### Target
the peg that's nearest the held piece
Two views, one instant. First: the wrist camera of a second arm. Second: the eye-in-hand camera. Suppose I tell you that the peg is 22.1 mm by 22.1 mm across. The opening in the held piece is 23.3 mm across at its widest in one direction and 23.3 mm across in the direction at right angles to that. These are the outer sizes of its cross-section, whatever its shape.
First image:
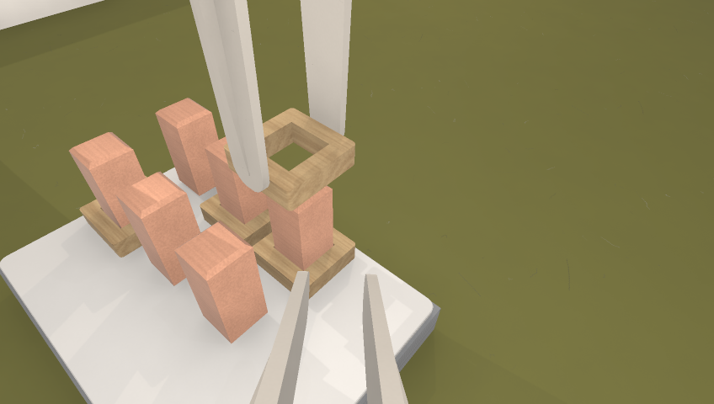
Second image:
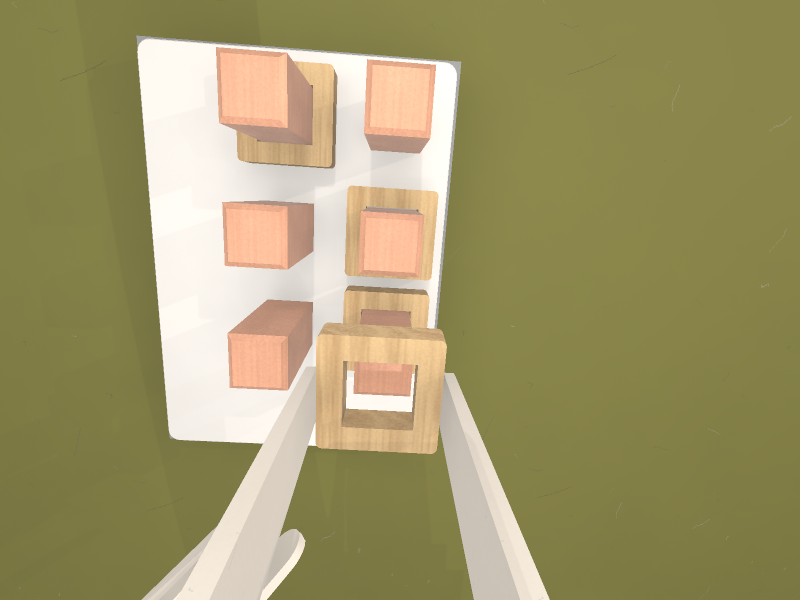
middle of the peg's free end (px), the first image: (298, 186)
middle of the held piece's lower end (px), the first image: (292, 165)
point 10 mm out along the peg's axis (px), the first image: (297, 170)
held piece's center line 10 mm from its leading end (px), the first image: (290, 147)
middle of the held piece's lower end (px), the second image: (380, 380)
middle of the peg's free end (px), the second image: (383, 371)
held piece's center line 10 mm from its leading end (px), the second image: (379, 394)
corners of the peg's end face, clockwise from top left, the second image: (360, 347), (409, 349), (405, 394), (358, 391)
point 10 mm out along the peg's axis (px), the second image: (382, 382)
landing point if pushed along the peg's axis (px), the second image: (381, 366)
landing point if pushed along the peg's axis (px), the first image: (294, 185)
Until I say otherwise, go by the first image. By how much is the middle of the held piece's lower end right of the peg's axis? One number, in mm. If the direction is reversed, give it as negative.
-2.0
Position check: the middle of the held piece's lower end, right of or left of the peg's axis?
left
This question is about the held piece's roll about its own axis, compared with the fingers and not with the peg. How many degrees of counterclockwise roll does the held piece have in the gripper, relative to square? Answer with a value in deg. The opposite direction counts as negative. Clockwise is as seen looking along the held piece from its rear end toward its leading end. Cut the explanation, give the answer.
0
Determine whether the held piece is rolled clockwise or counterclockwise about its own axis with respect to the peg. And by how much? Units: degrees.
0 degrees
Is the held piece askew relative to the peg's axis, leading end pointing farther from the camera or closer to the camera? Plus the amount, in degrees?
2 degrees farther
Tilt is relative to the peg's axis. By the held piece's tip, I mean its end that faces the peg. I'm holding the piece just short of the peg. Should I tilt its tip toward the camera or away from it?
Toward the camera.
